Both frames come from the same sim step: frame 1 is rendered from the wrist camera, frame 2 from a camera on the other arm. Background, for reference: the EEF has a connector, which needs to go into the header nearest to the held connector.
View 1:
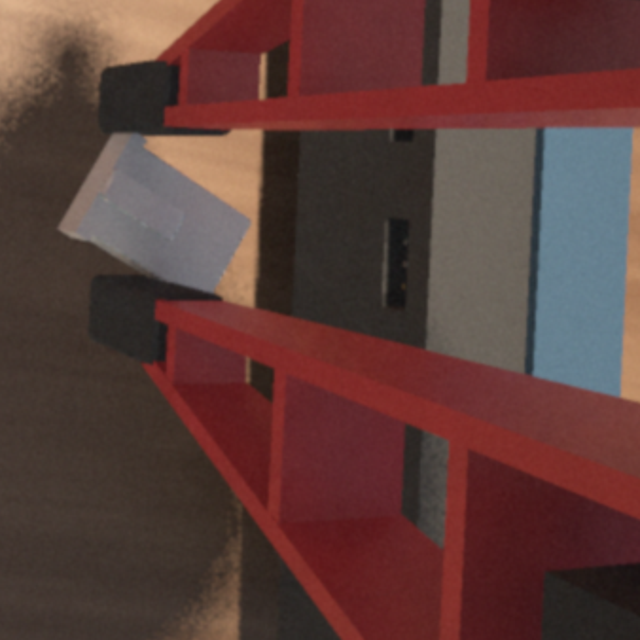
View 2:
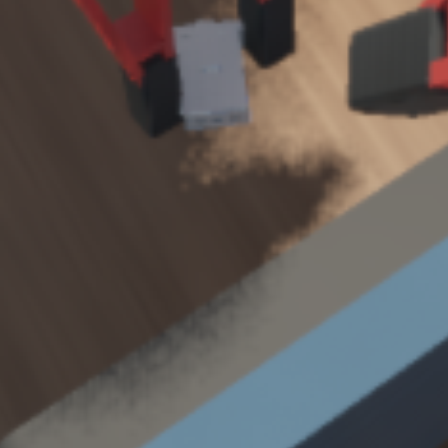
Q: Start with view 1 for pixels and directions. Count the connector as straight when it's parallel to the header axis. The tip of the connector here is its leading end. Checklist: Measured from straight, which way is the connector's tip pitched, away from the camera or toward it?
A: The tip is pitched 4° away from the camera.
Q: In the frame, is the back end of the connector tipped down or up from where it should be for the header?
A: up
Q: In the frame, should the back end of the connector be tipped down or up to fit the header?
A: down
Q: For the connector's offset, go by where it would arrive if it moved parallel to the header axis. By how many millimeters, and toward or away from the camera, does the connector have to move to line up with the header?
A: 7.1 mm away from the camera.
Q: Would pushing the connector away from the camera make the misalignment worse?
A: No
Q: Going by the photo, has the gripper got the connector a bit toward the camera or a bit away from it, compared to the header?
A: A bit toward the camera, 7.1 mm.
